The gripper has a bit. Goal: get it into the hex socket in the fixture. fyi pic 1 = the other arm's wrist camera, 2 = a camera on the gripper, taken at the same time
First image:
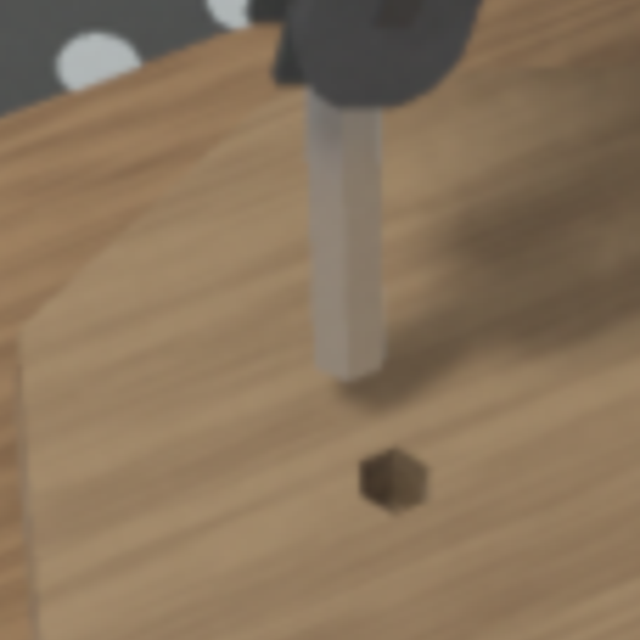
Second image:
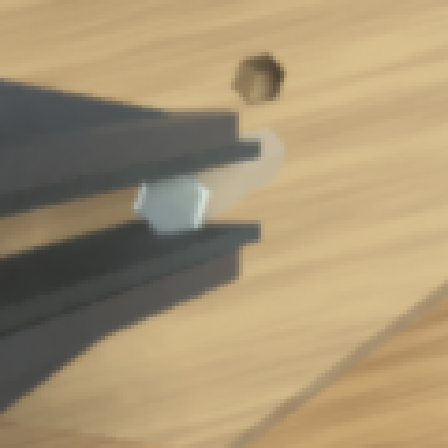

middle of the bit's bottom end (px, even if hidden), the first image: (349, 358)
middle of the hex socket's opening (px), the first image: (394, 481)
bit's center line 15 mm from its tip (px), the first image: (346, 228)
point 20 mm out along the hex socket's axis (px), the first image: (430, 355)
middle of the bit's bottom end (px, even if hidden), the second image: (260, 153)
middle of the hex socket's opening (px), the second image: (258, 79)
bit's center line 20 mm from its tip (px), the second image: (225, 172)
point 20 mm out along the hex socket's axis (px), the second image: (212, 42)
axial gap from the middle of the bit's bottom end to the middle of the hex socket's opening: 4.8 mm
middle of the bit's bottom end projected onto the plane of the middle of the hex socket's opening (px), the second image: (270, 159)
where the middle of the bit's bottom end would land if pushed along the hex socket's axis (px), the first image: (342, 387)
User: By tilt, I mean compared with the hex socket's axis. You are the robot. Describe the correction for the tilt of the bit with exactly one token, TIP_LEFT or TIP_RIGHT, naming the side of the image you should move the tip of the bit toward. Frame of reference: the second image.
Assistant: TIP_RIGHT
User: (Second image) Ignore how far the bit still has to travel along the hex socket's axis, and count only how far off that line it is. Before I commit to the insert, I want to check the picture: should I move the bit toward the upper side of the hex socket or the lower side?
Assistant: Move it toward the upper side in the picture.
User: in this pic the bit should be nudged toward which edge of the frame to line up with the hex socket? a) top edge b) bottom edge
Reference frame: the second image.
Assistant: a
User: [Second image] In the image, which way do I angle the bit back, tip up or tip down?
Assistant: Tip down
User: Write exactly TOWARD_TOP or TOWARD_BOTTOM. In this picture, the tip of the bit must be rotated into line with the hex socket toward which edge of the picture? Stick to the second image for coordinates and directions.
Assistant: TOWARD_BOTTOM
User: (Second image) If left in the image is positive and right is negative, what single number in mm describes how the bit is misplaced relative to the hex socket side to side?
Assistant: -2.1 mm
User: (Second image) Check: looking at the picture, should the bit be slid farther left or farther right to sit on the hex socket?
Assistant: Farther left
